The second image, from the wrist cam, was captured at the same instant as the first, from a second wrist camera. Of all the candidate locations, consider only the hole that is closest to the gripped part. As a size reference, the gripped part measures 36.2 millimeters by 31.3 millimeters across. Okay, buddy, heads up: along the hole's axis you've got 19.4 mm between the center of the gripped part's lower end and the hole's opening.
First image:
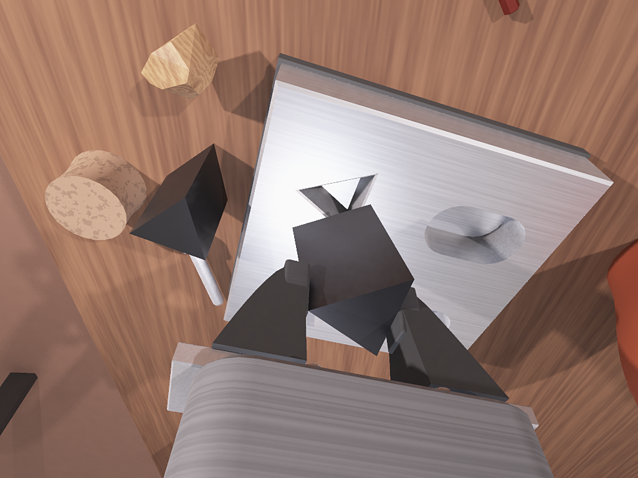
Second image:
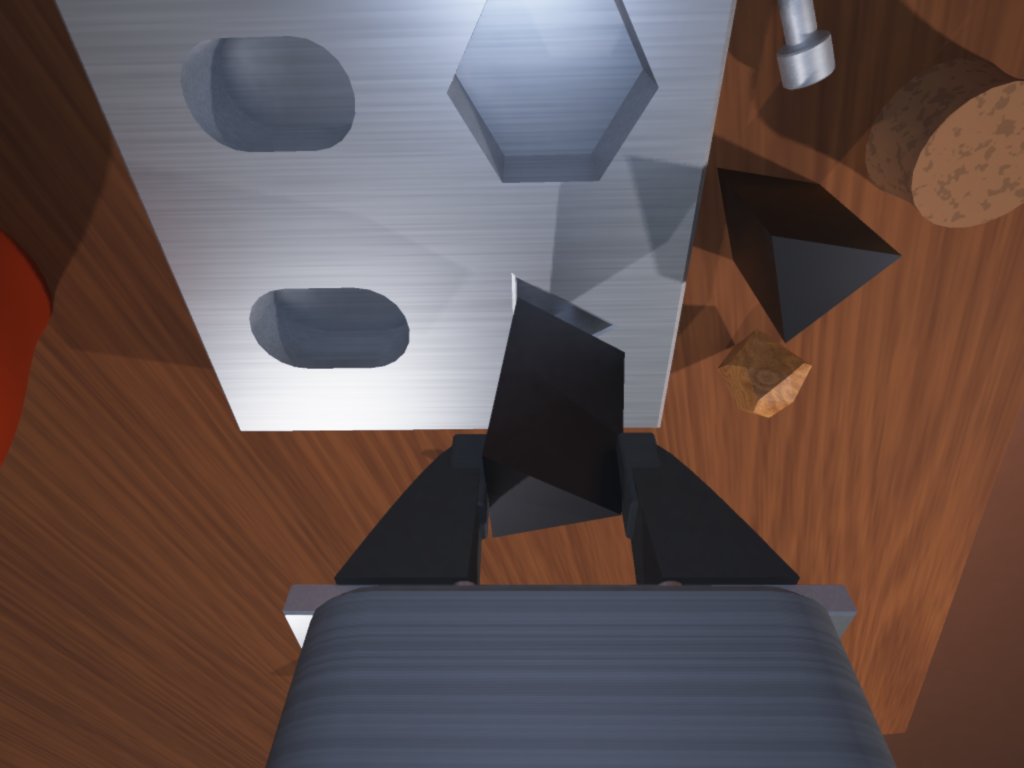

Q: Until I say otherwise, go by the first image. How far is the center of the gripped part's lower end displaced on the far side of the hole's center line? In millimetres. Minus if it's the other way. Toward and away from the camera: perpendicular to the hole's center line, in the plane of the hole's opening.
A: 5.0
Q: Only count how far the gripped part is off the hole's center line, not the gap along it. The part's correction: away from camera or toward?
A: Toward the camera.
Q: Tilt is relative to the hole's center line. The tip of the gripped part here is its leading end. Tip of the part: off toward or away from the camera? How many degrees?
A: Away, 6°
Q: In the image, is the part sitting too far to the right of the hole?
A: No
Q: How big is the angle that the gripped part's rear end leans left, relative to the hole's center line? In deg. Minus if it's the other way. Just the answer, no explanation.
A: -10
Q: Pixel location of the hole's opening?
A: (341, 202)
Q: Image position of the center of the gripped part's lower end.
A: (336, 234)
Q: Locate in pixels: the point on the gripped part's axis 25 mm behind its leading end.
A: (348, 266)
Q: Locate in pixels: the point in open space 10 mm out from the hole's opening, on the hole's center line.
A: (341, 213)
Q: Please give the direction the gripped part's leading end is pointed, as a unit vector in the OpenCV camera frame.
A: [-0.15, -0.52, 0.84]
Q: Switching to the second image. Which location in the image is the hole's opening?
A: (548, 327)
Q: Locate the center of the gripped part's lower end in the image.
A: (553, 347)
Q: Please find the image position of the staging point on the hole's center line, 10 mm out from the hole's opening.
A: (549, 344)
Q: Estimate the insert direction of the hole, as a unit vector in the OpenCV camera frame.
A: [0.02, -0.62, 0.79]
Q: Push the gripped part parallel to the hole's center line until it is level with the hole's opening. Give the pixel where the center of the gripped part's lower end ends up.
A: (551, 312)
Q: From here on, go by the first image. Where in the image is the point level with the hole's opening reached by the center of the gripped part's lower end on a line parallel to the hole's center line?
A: (335, 210)
